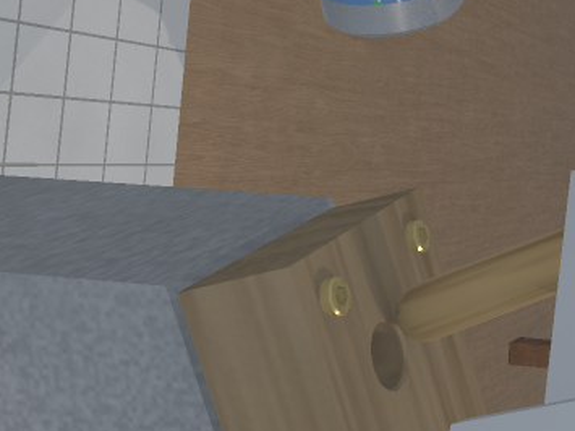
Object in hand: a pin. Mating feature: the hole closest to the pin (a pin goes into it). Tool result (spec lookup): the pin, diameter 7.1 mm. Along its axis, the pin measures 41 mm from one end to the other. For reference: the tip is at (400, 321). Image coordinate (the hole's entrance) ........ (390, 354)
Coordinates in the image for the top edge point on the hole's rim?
(385, 321)

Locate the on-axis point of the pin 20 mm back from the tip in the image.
(551, 263)

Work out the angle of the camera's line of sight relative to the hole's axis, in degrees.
61 degrees

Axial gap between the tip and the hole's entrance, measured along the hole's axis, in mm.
0.3 mm

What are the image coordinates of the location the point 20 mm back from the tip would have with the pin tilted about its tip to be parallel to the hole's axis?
(553, 288)

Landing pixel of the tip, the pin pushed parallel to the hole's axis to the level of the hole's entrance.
(398, 322)

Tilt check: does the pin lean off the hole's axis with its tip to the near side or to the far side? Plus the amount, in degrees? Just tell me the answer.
Near side, 5 degrees

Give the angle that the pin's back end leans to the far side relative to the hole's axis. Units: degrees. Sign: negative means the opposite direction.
5

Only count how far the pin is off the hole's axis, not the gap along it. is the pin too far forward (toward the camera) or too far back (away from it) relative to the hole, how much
too far back, 3.0 mm

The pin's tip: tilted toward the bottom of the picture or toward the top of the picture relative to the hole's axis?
Down

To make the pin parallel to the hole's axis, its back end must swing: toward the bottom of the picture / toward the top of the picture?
Down

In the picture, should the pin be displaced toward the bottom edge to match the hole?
Yes

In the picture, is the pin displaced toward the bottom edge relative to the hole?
No
